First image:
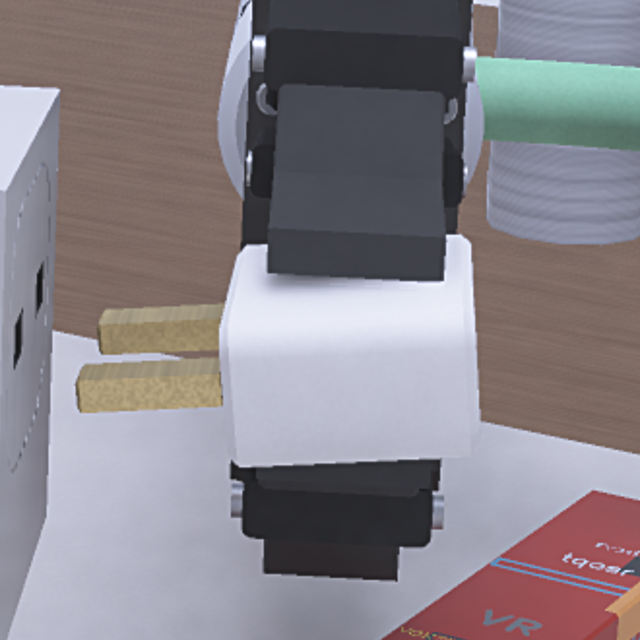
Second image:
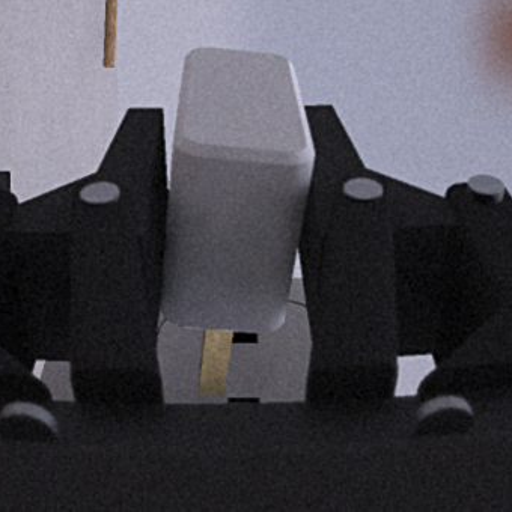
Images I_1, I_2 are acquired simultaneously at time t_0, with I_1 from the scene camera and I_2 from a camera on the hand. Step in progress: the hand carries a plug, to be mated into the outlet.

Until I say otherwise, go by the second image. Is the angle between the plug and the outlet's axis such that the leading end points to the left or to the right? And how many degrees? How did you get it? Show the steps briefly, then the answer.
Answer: Leading end at [211, 339]
30 mm back along its center line: [230, 192]
If it were straight, that would be at [206, 193]
The difference has a component of 23.7 px to the right
At about 6.57 px/mm, that's 23.7 / 6.57 = 3.6 mm
Its rear end leans asin(3.6 / 30) = 7° that way, so its leading end points to the left
Final answer: Left, 7°

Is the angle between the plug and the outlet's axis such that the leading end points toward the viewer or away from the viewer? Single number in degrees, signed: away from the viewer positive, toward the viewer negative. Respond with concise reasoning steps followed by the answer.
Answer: If it were straight, the plug would be seen about 47° from end-on
It's seen about 49° from end-on
Its rear end leans 49 - 47 = 2° away from the viewer, so its leading end points toward the viewer
Final answer: -2

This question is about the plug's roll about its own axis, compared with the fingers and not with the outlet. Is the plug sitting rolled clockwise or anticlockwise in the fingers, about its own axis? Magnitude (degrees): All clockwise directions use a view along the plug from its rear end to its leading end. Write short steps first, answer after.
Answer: Across its leading end, its midline runs from [200, 338] to [223, 340]
Square in the fingers, that would run from [200, 338] to [223, 340]
So it's rolled about 0°
Final answer: 0°

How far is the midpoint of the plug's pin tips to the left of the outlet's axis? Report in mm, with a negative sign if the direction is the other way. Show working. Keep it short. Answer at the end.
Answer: Leading end at [211, 339], outlet at [243, 369]
Gap along the axis ≈ 7.5 mm
Pushed straight in, it lands at [212, 370]
Its miss has a component of 30.7 px to the left
Scale that way ≈ 5.57 px/mm
Offset = 30.7 / 5.57 = 5.5 mm
Final answer: 5.5

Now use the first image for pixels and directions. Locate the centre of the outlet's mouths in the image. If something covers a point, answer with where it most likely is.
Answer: [29, 313]

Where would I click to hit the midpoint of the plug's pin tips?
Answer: [89, 359]

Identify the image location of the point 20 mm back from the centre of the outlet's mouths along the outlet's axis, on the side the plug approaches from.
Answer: [194, 322]

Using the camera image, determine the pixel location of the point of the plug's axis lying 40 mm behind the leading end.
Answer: [419, 343]

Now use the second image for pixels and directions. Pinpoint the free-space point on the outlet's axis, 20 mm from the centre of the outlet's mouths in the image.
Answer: [243, 283]

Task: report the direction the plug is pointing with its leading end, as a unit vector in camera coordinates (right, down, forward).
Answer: [-0.10, 0.91, 0.40]

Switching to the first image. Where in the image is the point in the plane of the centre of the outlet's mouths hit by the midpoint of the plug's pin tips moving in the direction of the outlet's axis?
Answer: [28, 356]

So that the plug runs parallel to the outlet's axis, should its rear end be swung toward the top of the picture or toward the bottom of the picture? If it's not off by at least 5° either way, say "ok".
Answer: Down

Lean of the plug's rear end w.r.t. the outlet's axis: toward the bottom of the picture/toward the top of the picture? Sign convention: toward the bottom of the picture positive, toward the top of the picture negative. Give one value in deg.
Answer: -6
